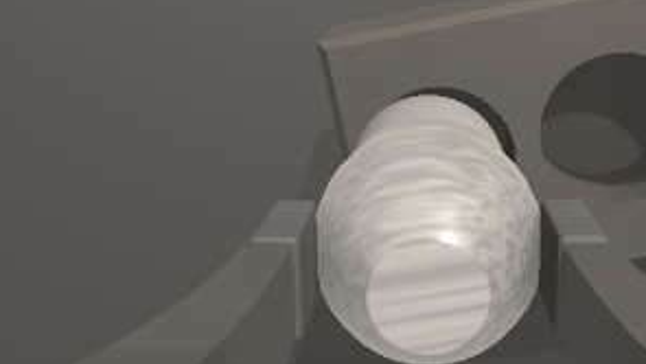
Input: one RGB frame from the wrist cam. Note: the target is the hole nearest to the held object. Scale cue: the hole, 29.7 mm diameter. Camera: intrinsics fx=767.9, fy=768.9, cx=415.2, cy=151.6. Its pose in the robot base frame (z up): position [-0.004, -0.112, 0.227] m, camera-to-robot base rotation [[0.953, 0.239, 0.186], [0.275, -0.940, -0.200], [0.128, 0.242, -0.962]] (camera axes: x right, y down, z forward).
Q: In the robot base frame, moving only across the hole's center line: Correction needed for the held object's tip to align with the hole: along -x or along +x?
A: +x
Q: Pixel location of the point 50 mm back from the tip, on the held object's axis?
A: (428, 267)
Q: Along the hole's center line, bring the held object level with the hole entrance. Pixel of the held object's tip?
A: (428, 165)
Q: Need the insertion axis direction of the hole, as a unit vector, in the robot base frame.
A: [0.14, 0.07, -0.99]
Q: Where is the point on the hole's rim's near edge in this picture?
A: (441, 86)
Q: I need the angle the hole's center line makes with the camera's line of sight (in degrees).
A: 16°
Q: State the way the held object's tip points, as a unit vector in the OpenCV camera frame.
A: [0.01, -0.23, 0.97]
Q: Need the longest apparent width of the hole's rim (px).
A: 153 px
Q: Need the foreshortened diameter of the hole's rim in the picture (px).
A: 146 px
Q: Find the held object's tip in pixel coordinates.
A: (427, 169)
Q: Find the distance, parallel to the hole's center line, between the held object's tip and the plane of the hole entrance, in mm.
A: 2.6 mm
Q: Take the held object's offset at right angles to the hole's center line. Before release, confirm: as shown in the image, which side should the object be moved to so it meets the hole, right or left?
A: Right
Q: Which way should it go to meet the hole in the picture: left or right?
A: Right
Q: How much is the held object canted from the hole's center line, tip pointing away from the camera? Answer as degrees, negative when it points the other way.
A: +2
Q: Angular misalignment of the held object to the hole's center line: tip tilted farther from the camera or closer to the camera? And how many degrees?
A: Farther, 2°
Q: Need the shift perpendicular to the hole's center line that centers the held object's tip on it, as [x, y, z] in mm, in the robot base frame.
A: [1.9, 1.1, 0.4]
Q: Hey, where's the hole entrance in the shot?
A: (439, 162)
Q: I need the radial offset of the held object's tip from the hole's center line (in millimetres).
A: 2.2 mm
